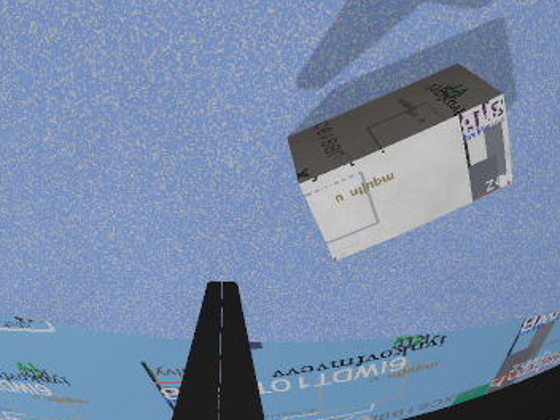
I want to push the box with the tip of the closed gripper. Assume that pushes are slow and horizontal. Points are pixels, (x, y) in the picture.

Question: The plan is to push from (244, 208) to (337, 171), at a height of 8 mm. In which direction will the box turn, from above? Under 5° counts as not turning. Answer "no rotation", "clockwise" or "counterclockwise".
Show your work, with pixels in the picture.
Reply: In the picture, it goes mostly right.
The center of mass is at (402, 159). Projected to the push's height, it's at (393, 147).
The push's line passes through the center of mass.
Pushing right, through the center of mass, slides it with almost no turn.
Answer: no rotation
